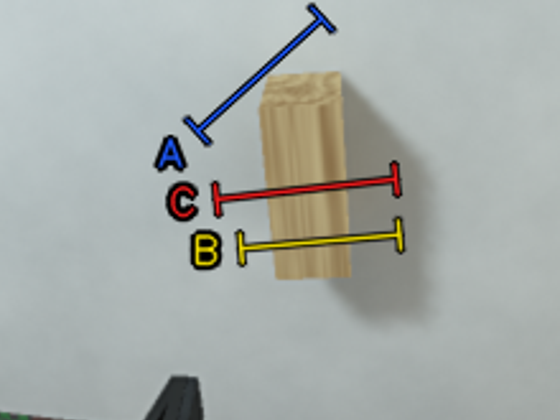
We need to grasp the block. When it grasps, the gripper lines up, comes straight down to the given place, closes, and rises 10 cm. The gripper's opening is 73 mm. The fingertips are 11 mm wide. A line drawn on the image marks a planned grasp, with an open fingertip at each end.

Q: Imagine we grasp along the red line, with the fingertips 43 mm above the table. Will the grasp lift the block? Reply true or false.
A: true
